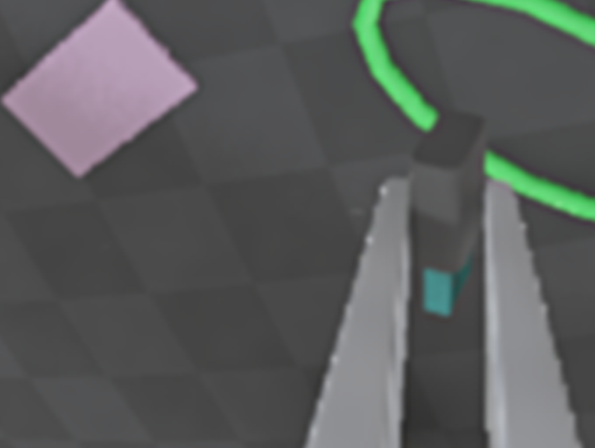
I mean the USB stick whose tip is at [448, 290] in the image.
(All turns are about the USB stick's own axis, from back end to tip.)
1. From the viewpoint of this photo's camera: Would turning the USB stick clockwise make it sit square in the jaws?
no
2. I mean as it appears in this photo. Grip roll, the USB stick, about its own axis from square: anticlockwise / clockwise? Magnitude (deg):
clockwise, 19°
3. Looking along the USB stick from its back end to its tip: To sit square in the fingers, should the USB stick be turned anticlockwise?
yes
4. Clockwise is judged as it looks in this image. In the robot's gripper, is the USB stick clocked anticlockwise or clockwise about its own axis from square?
clockwise
